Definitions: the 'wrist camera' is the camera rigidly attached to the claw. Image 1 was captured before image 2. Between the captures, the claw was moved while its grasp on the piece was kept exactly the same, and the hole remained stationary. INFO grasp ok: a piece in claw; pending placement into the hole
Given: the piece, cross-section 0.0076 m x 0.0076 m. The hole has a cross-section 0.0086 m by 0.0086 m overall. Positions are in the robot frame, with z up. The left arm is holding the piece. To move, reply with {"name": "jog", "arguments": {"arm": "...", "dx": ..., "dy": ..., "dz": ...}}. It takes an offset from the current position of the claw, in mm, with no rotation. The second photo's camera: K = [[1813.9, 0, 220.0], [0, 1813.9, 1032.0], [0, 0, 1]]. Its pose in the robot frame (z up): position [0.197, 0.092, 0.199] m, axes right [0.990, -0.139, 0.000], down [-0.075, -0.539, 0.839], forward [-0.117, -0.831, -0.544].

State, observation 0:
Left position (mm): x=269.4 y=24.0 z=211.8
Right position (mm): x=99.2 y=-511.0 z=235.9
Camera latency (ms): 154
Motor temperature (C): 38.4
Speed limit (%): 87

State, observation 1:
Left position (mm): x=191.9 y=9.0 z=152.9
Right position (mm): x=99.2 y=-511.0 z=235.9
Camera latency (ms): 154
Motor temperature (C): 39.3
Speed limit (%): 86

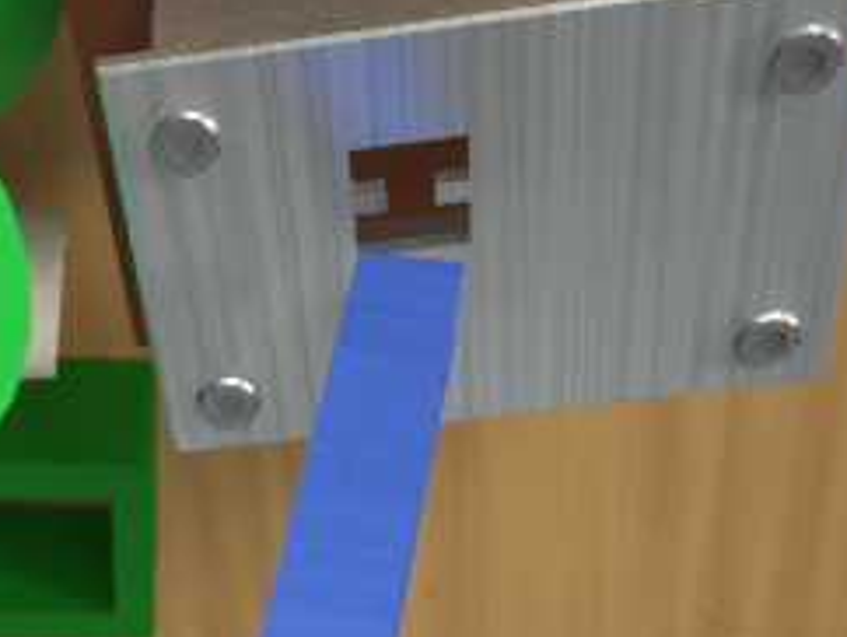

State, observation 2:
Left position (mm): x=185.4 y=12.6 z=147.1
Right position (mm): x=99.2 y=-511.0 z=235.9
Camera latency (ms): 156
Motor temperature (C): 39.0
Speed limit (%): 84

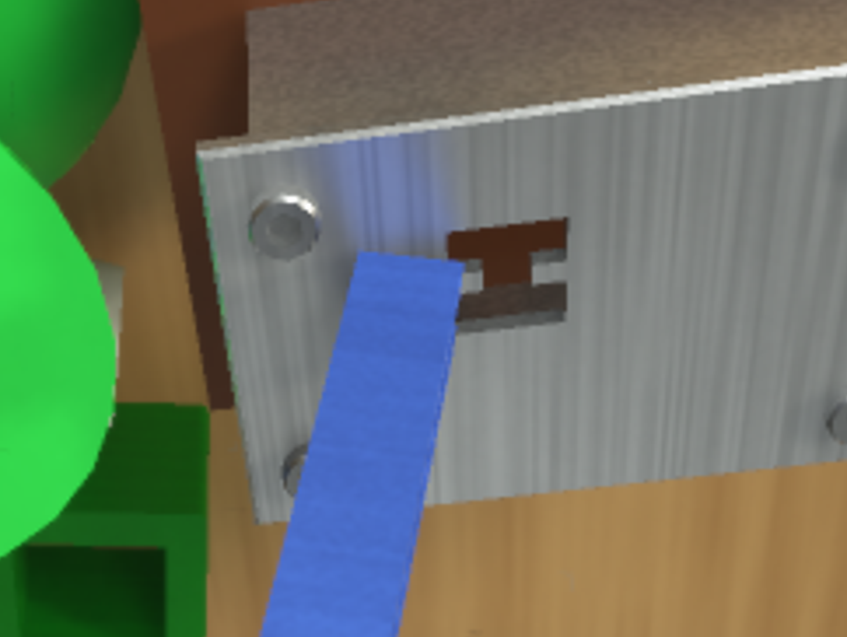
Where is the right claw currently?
x=99.2 y=-511.0 z=235.9
